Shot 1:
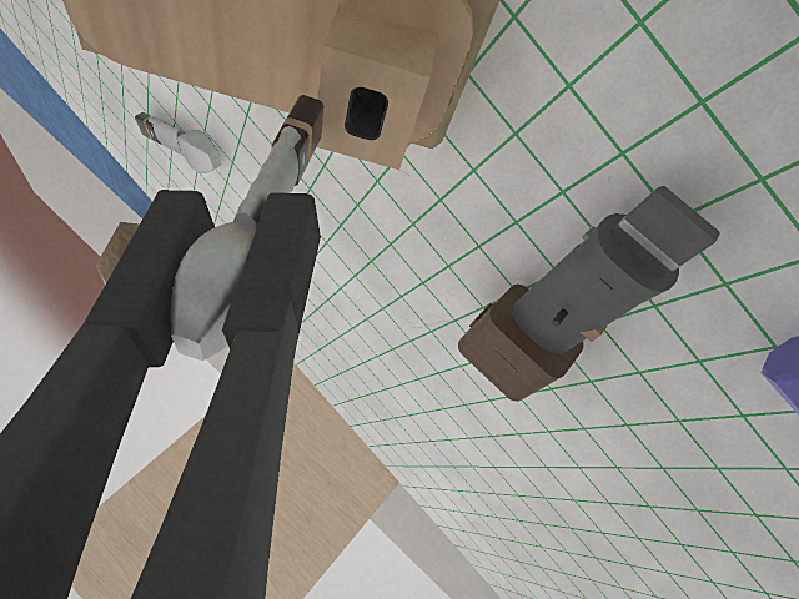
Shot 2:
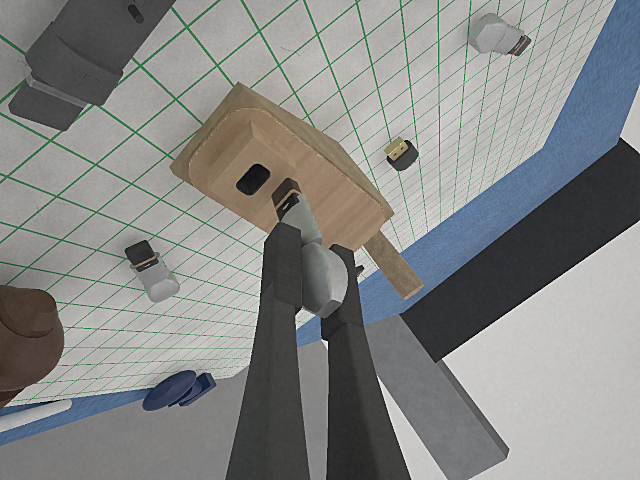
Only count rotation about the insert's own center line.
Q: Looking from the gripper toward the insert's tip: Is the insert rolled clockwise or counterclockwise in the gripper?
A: Clockwise
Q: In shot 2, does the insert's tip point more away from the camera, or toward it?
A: Away
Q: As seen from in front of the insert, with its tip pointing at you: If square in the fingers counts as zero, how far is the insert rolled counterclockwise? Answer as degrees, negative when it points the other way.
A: 12
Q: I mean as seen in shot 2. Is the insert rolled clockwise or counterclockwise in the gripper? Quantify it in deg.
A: Clockwise, 12 degrees
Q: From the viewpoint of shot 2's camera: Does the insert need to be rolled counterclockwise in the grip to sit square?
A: Yes
